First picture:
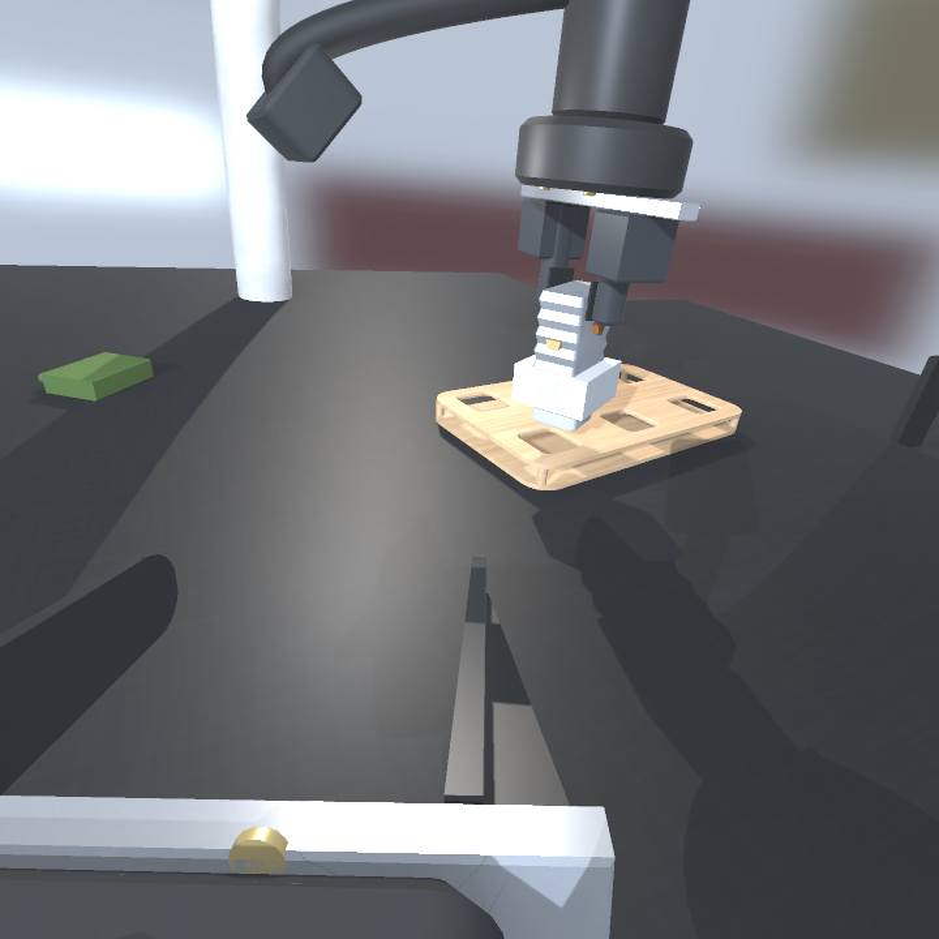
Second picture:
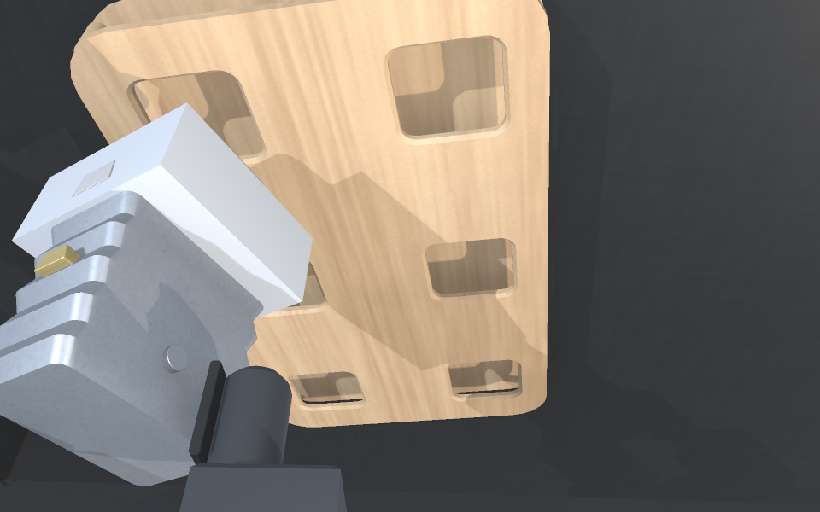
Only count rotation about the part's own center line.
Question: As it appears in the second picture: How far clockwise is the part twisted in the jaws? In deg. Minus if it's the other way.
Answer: -30

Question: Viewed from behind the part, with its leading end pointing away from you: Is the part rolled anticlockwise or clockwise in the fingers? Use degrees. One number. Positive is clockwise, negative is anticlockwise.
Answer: -30

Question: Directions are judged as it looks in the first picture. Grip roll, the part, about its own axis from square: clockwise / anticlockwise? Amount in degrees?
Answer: Anticlockwise, 30°
